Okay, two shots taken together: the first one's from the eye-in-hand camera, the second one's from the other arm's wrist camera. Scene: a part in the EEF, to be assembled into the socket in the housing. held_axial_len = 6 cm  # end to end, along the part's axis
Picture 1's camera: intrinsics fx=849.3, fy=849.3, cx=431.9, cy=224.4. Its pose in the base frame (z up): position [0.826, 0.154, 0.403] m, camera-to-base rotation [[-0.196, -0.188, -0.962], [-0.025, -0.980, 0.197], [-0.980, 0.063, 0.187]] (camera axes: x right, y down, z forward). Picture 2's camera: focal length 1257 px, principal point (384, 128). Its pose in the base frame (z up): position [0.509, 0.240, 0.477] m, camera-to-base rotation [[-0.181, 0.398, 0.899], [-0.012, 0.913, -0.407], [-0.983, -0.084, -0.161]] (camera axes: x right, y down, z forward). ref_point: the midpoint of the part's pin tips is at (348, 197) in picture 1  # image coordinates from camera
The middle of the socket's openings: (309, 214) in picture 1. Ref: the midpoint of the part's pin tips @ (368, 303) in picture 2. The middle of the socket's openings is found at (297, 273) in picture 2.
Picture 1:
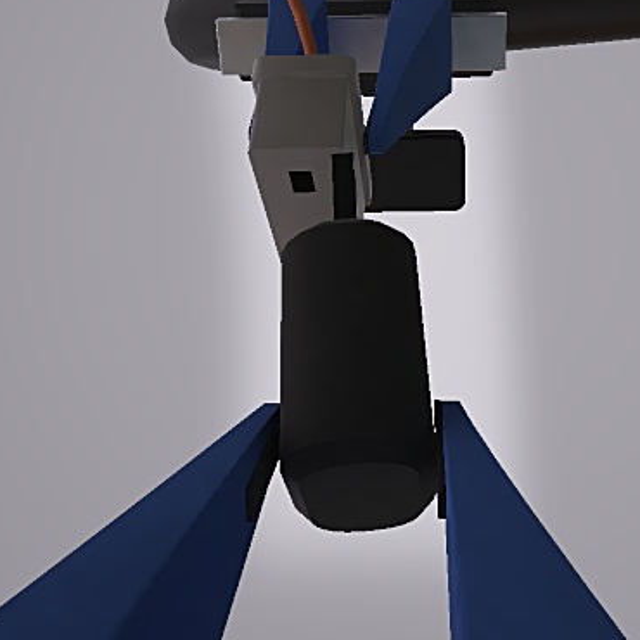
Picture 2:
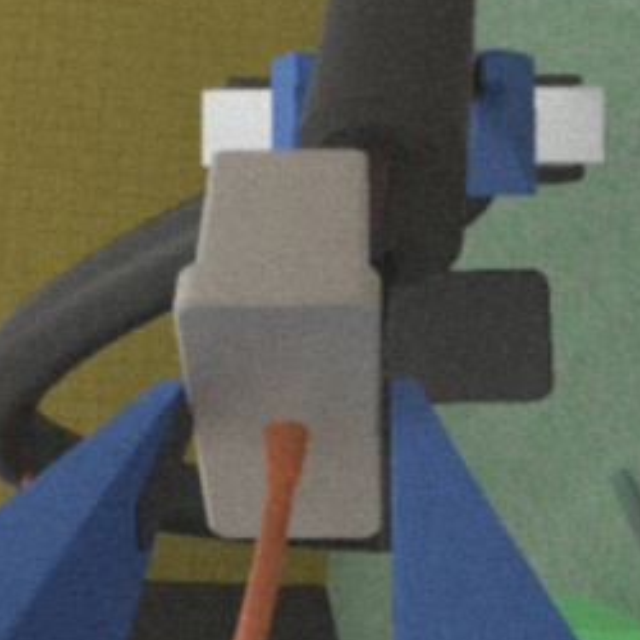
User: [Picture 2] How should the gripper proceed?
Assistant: Tilt the part's back end 5 degrees to the left, pivoting on its tip. Move the part 9.4 mm to the left and 7.8 mm nearer to the camera. Then guide it straight in.

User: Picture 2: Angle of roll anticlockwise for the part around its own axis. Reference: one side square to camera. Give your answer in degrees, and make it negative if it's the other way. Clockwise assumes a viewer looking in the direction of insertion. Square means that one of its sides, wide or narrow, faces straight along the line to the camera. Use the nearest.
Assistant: -6
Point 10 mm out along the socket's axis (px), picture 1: (306, 254)
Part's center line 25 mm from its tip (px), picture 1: (353, 306)
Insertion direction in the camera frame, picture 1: [-0.01, -0.81, 0.58]
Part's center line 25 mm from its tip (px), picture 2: (385, 172)
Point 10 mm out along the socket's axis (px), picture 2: (301, 216)
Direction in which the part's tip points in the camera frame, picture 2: [-0.09, 0.66, -0.74]
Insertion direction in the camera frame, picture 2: [0.00, 0.67, -0.75]
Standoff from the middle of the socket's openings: 2.0 mm
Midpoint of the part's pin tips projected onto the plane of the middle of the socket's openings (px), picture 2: (368, 315)
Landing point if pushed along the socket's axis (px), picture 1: (348, 189)
